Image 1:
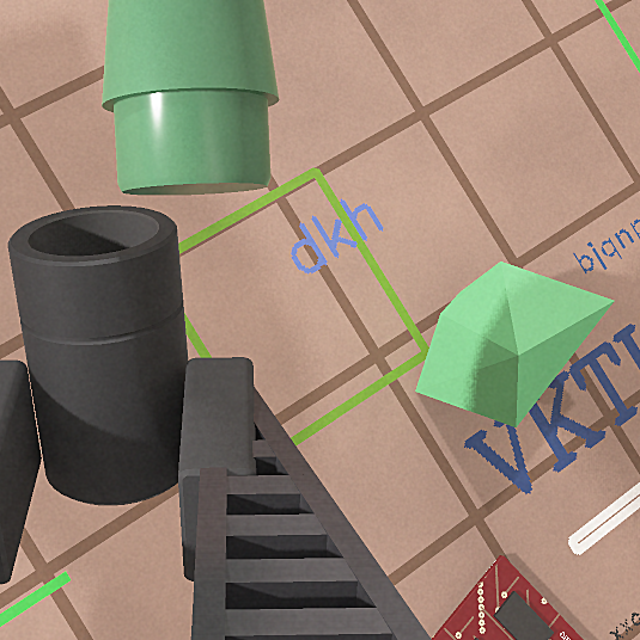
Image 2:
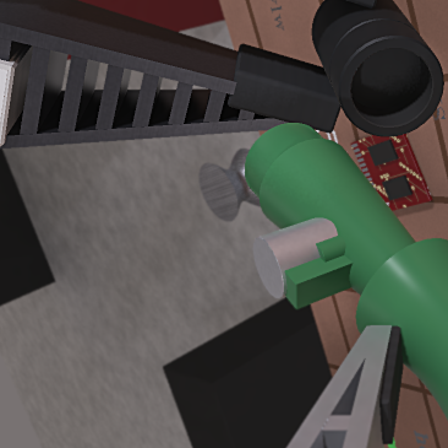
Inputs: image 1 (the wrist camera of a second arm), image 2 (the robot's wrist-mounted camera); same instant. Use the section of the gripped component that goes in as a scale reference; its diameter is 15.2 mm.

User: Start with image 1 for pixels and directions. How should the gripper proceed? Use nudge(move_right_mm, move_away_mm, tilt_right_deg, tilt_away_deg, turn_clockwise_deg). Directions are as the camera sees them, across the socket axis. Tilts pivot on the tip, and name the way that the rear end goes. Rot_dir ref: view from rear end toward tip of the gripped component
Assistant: nudge(-11.5, 20.2, -3, -22, 0)
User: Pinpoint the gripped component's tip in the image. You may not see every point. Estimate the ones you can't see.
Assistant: (195, 189)
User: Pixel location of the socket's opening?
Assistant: (92, 231)
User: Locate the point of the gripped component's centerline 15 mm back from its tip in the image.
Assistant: (187, 36)
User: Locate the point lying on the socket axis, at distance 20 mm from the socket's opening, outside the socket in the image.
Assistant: (72, 64)
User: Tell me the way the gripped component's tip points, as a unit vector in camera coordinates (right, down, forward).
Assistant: [0.04, 1.00, 0.06]
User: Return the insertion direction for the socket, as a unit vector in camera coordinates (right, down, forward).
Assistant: [0.05, 0.90, 0.43]
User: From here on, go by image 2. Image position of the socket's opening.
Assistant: (392, 88)
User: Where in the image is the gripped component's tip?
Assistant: (282, 159)
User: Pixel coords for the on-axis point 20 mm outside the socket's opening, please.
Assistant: (419, 134)
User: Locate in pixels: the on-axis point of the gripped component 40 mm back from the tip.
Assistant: (412, 293)
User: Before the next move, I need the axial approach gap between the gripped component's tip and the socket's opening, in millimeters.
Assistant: 10.5 mm
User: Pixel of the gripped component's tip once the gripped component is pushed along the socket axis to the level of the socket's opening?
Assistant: (275, 133)
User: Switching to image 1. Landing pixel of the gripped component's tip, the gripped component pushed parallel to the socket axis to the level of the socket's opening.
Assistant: (202, 286)
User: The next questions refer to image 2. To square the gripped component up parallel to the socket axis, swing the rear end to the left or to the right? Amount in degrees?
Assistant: left, 16.8 degrees
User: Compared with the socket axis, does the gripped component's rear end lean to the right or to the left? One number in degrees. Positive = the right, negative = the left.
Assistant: 16.8
